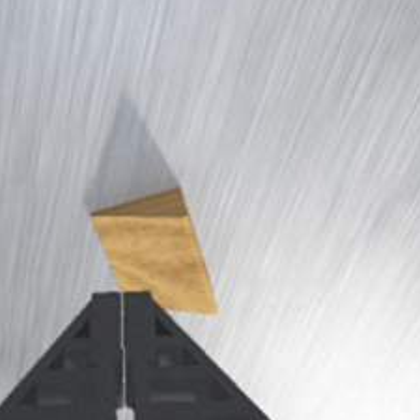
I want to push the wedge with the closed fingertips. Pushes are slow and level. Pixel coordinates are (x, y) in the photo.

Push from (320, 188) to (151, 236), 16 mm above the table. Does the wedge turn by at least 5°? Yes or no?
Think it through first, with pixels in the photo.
In the photo, it goes mostly left.
The center of mass is at (165, 254). Projected to the push's height, it's at (166, 267).
The push's line passes above the center of mass.
Pushing left, above the center of mass, turns it counterclockwise.
Answer: Yes
